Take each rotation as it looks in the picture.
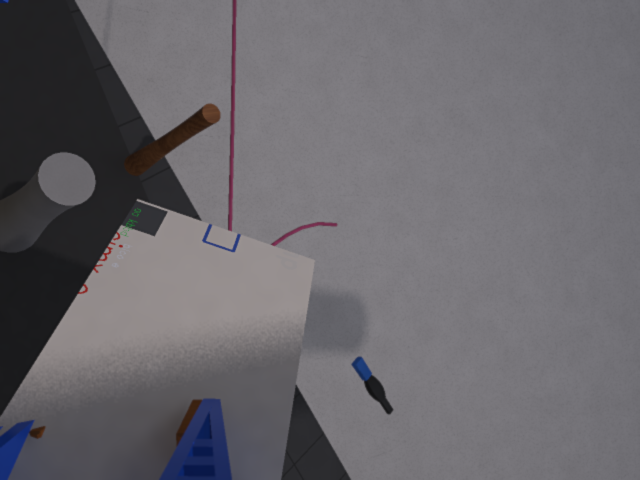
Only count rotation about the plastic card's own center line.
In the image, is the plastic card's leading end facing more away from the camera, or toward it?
away
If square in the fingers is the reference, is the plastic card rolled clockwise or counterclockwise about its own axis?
clockwise
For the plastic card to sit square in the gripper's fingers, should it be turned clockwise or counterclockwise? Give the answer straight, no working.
counterclockwise
